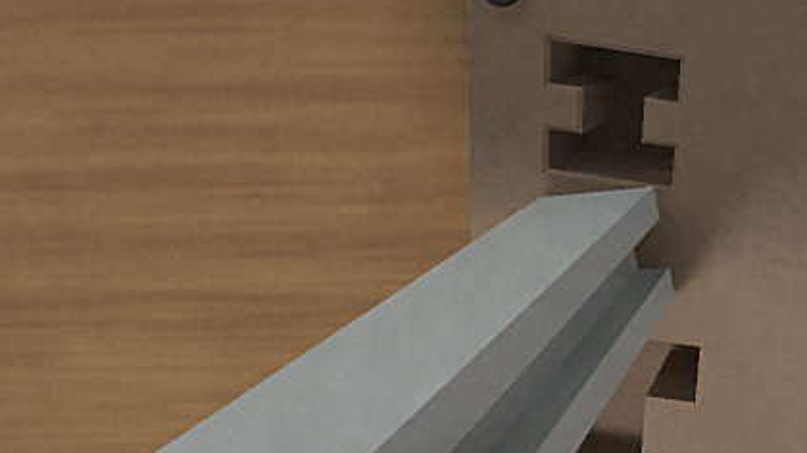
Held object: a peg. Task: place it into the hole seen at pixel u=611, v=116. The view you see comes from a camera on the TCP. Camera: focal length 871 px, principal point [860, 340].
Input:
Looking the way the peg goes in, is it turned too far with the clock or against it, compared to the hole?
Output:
Against it

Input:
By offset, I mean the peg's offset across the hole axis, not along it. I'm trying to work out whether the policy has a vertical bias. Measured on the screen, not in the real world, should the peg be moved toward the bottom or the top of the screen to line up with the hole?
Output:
Top

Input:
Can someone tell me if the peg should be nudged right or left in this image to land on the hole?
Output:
It should be nudged right.
